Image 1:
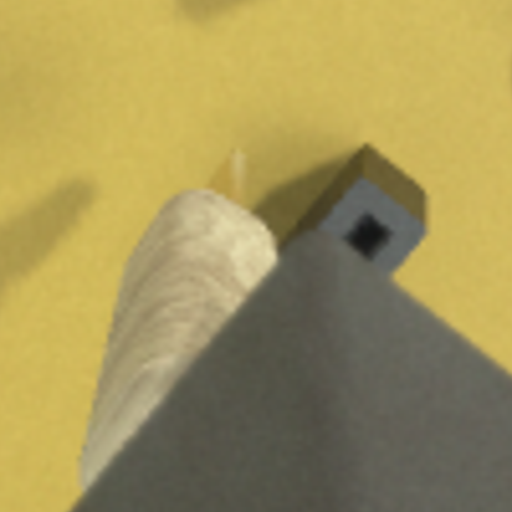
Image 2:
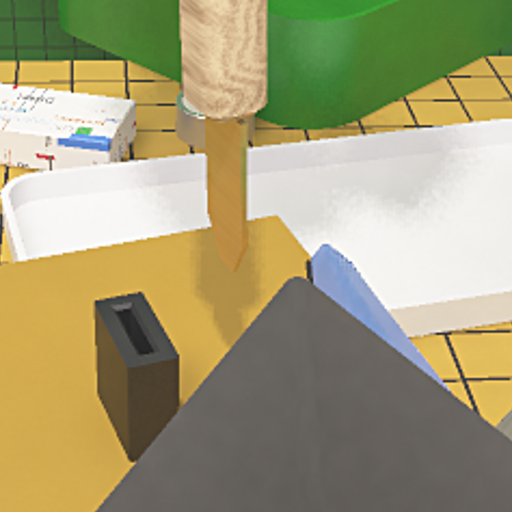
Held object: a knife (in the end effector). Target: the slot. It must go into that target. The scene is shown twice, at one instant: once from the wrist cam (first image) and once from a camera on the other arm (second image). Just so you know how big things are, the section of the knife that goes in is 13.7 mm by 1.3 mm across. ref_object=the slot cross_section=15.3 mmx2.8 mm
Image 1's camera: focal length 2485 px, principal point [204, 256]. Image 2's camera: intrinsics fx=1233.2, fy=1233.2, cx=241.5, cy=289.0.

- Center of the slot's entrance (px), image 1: [333, 277]
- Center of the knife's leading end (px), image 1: [206, 190]
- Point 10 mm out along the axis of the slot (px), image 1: [331, 297]
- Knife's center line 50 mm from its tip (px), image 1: [194, 305]
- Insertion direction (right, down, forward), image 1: [0.08, -0.21, 0.97]
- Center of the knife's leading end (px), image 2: [228, 264]
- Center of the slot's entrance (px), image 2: [135, 328]
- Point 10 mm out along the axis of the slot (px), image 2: [134, 284]
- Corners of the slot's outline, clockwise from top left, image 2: [116, 307], [130, 304], [155, 349], [140, 352]
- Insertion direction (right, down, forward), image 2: [-0.03, 0.82, 0.57]
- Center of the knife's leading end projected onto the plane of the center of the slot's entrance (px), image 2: [226, 312]
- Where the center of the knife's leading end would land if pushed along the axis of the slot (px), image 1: [214, 172]

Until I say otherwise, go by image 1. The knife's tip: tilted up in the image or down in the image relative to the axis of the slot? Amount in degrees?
Up, 1°

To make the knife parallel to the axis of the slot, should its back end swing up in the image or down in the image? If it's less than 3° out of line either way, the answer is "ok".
ok

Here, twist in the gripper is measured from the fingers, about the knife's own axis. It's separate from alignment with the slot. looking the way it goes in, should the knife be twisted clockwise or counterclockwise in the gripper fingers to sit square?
clockwise

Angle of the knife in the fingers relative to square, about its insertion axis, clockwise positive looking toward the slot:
-6°

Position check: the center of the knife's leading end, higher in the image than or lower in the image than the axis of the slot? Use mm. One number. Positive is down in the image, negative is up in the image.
-12

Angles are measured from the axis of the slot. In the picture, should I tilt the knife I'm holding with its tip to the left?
No

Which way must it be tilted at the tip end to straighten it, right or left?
right

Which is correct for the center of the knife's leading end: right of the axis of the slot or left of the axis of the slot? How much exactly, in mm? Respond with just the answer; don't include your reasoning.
Left, 14 mm

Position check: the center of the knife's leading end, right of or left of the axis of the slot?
Left

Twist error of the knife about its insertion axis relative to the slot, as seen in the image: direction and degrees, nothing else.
counterclockwise 6°

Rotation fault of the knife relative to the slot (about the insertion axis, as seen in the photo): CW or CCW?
CCW
